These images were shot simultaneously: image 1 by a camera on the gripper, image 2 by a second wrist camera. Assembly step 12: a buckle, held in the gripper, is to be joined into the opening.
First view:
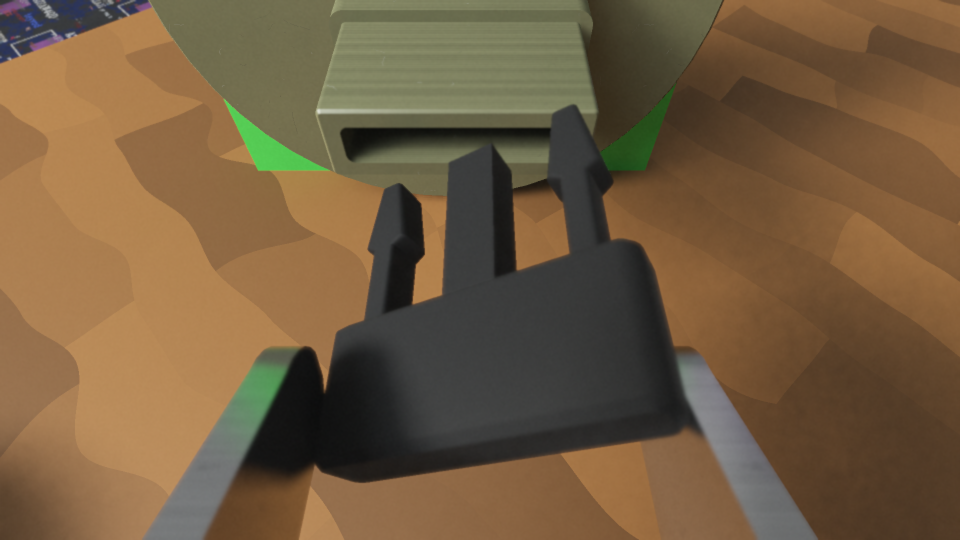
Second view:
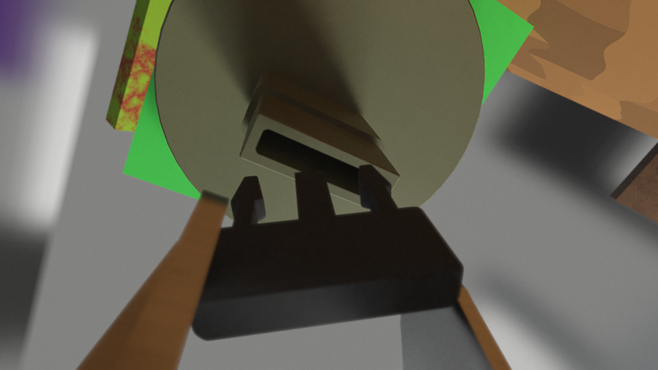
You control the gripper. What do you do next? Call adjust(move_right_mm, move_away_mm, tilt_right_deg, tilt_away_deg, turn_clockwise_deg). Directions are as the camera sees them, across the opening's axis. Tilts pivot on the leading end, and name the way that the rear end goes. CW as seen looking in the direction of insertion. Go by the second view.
adjust(4.0, 0.1, 0, 0, 30)

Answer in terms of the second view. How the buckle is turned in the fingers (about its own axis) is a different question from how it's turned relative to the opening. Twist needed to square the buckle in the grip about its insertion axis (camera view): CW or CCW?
CW

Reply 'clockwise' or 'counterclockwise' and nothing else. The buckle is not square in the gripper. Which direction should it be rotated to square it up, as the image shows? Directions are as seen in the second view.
clockwise

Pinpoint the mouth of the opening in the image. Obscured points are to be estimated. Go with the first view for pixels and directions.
(458, 145)

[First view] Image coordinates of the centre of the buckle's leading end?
(480, 164)

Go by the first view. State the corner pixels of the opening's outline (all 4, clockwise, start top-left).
(338, 127), (577, 127), (570, 162), (348, 162)

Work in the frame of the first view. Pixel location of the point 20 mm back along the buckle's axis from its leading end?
(480, 286)

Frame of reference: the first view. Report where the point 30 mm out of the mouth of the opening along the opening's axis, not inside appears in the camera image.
(452, 324)

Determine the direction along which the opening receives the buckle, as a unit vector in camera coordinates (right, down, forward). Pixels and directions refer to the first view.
[0.00, -0.82, 0.58]

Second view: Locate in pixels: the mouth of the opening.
(323, 167)

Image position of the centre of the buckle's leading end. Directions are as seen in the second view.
(309, 181)

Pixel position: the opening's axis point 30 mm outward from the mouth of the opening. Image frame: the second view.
(342, 235)

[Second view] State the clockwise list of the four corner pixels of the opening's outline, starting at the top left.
(264, 127), (387, 180), (374, 201), (253, 152)

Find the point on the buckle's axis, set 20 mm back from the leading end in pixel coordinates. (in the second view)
(317, 228)

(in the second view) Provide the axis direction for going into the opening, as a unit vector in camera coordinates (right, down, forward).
[-0.12, -0.43, 0.89]

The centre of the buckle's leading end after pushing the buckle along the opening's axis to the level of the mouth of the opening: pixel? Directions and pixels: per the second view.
(307, 170)

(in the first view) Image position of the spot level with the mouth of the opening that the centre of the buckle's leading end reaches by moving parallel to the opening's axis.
(480, 132)

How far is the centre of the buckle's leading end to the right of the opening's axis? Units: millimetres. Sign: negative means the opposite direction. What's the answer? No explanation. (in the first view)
3.2
